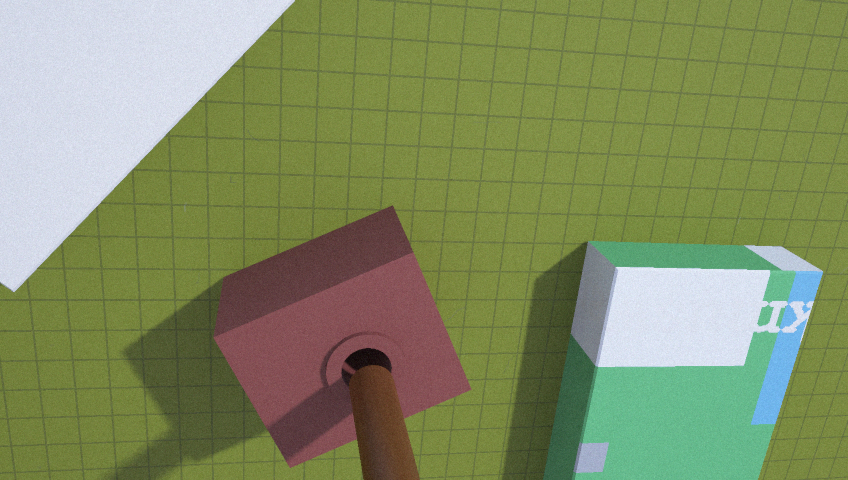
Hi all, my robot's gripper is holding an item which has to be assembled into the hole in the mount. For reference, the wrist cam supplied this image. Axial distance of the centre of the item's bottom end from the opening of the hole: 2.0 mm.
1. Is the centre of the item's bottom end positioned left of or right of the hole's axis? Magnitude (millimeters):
right, 0.4 mm
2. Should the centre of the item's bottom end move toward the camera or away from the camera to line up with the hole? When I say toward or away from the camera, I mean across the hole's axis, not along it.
toward
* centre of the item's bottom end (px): (371, 384)
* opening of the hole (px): (366, 370)
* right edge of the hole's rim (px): (391, 364)
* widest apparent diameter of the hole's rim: 51 px
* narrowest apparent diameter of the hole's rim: 43 px
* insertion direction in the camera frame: [-0.18, -0.36, 0.91]
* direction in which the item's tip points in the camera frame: [-0.18, -0.36, 0.91]
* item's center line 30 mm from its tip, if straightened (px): (389, 470)
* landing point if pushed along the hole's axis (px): (370, 380)
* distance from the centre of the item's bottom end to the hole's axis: 2.8 mm
